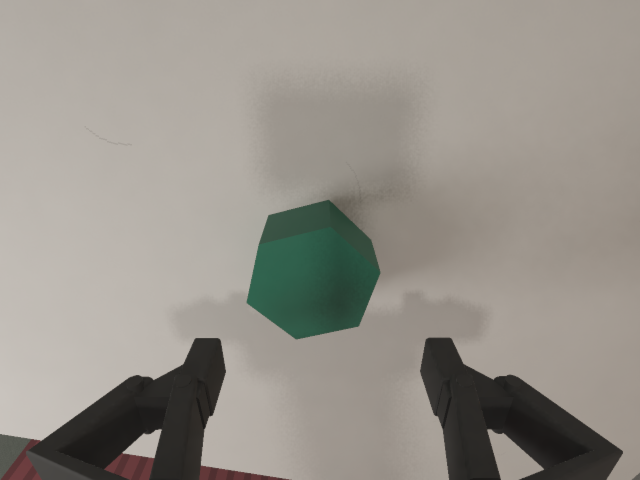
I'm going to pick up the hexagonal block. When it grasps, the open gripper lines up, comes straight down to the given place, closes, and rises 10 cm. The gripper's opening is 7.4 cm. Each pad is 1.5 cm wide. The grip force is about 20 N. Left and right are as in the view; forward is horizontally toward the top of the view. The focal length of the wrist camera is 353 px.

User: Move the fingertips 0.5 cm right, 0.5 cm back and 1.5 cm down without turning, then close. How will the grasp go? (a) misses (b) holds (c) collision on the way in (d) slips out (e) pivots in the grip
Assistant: a

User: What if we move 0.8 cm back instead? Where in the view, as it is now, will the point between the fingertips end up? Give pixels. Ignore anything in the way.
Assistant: [323, 370]

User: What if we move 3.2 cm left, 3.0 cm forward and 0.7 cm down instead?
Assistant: [233, 277]
